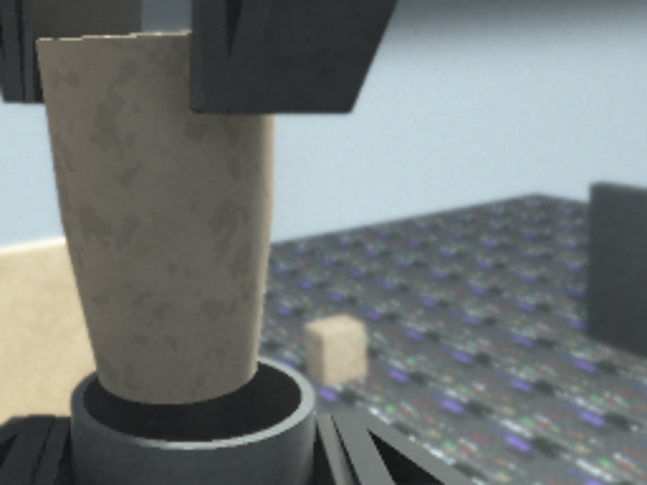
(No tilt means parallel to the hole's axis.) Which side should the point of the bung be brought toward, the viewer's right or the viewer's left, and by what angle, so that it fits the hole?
The viewer's left, 2°

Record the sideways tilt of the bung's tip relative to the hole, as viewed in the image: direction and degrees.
Right, 2°

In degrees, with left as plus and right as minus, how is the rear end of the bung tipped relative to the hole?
+2°

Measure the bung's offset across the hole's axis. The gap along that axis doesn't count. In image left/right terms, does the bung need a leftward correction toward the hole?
No

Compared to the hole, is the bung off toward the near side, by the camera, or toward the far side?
Toward the far side, 6 mm.

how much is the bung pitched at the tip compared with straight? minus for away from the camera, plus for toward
-3°

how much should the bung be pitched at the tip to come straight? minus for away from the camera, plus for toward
+3°
